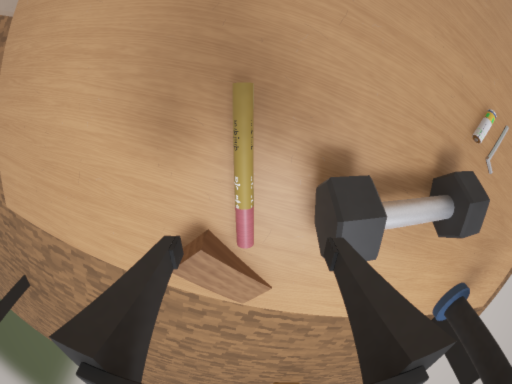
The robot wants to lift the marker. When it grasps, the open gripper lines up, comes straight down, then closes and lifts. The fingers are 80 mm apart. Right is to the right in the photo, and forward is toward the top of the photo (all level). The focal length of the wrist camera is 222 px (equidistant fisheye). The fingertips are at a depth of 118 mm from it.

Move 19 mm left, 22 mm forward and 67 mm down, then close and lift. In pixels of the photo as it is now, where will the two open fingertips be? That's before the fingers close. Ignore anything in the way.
(180, 171) and (281, 172)

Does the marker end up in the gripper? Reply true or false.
false

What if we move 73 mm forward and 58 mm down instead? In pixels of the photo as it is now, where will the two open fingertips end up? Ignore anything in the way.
(196, 106) and (311, 107)

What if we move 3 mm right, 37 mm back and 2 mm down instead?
(197, 287) and (318, 288)

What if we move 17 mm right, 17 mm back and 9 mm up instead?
(212, 279) and (351, 276)

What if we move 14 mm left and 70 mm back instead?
(183, 316) and (289, 320)

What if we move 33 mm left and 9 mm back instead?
(136, 253) and (266, 260)

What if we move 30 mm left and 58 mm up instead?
(86, 316) and (280, 345)
